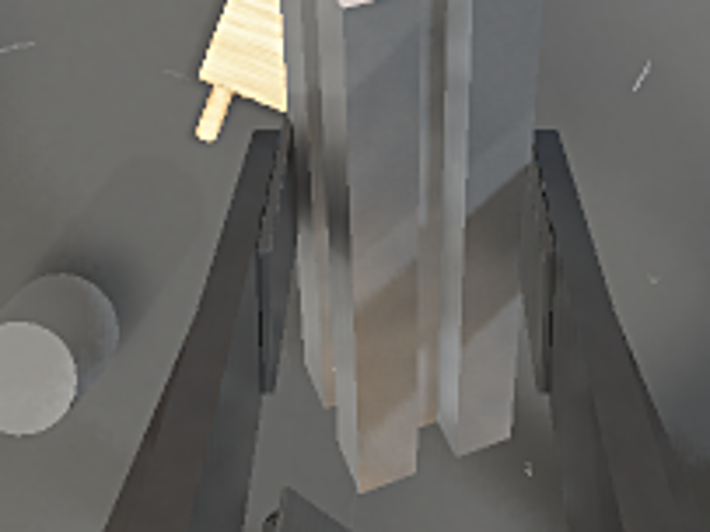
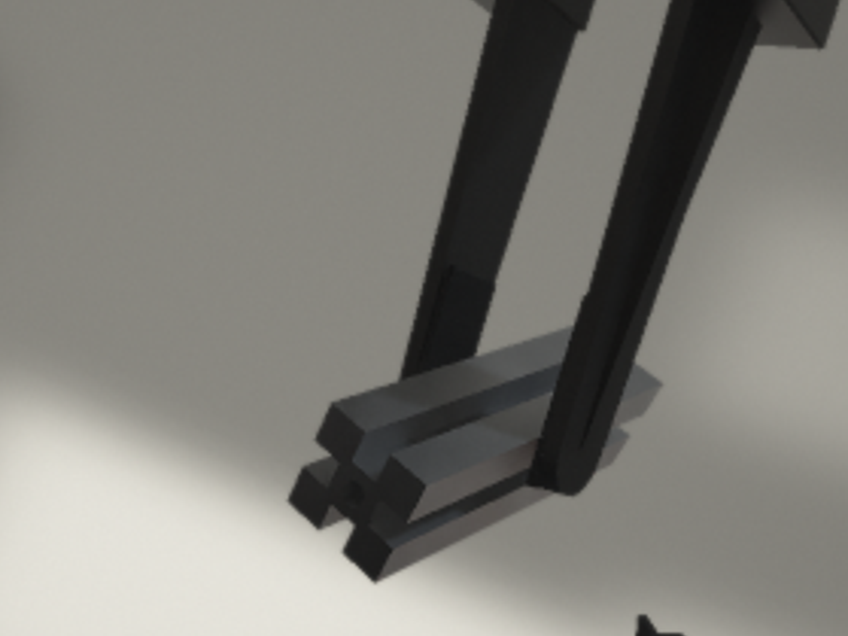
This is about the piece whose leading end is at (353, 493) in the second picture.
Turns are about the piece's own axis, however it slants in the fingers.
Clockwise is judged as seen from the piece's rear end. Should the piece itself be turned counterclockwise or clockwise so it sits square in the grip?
Clockwise
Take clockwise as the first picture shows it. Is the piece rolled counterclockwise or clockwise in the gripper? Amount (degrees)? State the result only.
Counterclockwise, 22°
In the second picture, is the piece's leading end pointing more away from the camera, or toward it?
Toward
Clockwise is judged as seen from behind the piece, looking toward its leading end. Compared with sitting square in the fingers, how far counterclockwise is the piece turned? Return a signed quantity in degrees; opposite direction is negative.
22
